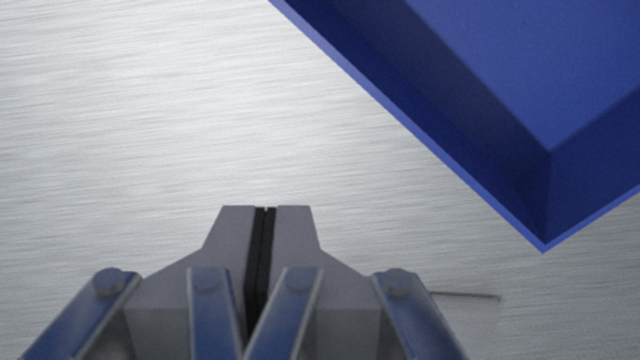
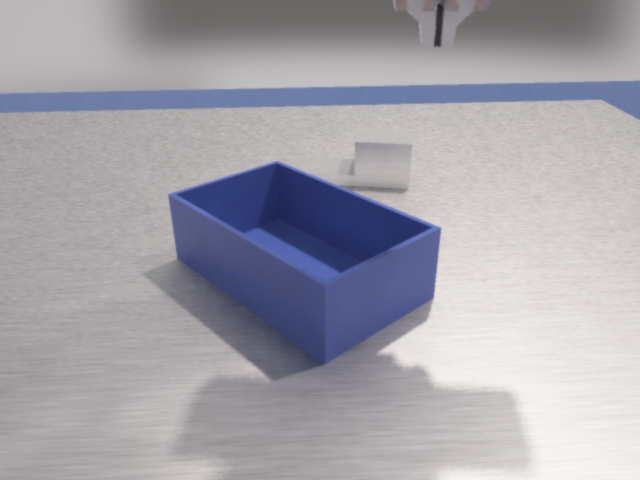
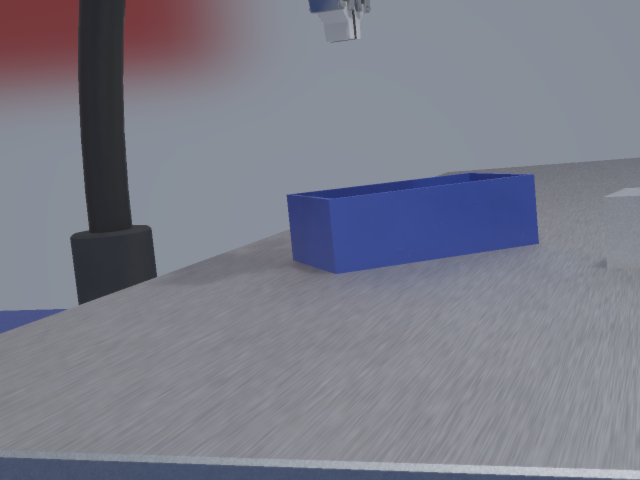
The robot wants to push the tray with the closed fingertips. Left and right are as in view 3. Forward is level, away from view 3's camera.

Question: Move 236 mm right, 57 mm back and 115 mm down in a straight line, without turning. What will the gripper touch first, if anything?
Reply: Nothing
